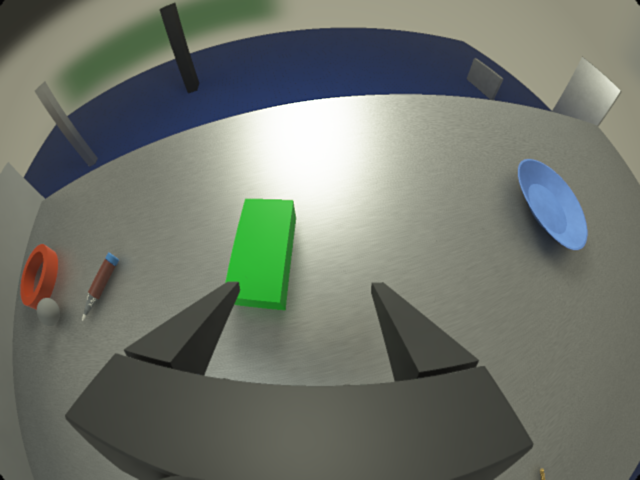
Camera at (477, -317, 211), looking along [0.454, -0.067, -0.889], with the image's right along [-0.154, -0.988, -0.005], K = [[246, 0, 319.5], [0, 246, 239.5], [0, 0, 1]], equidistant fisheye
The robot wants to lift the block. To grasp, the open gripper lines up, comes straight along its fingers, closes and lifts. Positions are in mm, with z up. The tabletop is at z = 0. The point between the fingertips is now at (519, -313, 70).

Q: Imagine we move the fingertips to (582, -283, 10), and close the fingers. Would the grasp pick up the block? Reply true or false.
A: true

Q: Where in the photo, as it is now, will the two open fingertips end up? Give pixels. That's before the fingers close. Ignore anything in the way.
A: (227, 245) and (310, 245)

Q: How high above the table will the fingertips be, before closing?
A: 10 mm

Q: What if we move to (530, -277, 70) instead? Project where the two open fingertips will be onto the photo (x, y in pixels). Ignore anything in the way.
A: (188, 275) and (307, 279)

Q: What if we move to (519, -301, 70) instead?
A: (221, 288) and (351, 290)

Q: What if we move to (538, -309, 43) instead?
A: (244, 273) and (352, 274)

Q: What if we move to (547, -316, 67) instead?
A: (244, 246) and (364, 246)
